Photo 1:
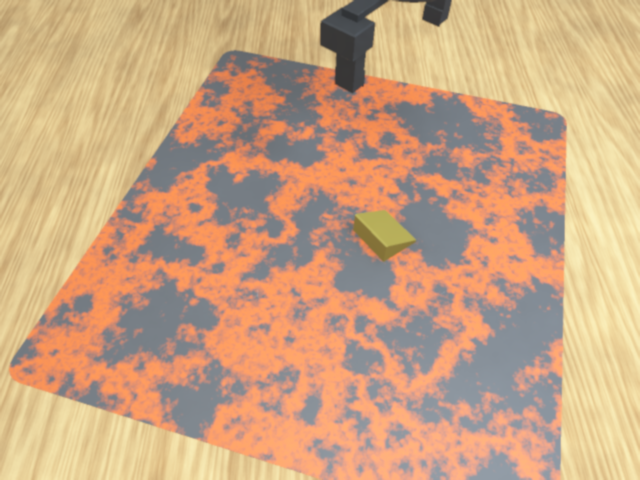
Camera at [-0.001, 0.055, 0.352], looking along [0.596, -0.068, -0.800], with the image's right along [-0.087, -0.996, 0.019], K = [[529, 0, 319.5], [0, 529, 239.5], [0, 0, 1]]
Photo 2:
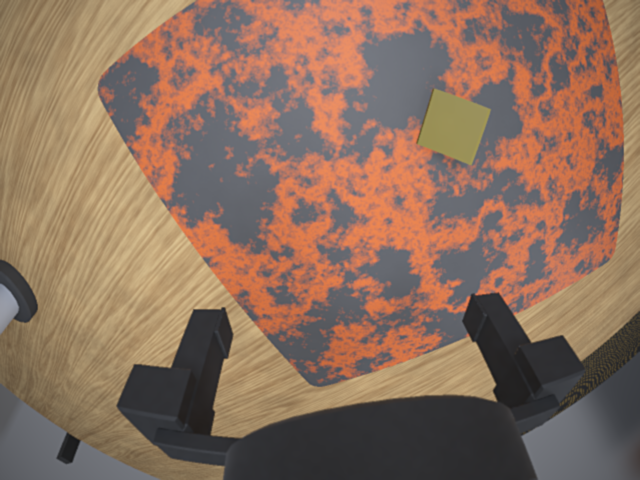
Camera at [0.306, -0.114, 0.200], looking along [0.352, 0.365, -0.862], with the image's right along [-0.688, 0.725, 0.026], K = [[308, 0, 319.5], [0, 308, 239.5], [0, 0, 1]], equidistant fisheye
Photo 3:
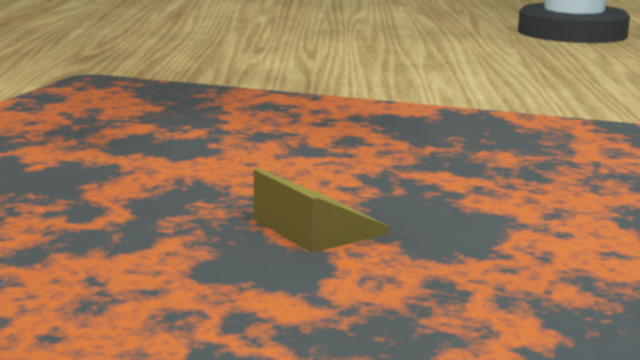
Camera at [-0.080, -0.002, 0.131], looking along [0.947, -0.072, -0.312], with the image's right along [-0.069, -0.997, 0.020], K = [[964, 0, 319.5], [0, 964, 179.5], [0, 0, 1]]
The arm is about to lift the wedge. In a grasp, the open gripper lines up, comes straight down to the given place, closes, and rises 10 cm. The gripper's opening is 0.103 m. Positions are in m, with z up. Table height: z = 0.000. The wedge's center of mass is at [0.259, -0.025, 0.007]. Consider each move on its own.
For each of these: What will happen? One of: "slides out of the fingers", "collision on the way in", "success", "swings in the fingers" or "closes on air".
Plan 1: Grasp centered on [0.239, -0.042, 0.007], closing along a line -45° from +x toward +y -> slides out of the fingers
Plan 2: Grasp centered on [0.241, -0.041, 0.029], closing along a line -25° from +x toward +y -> closes on air
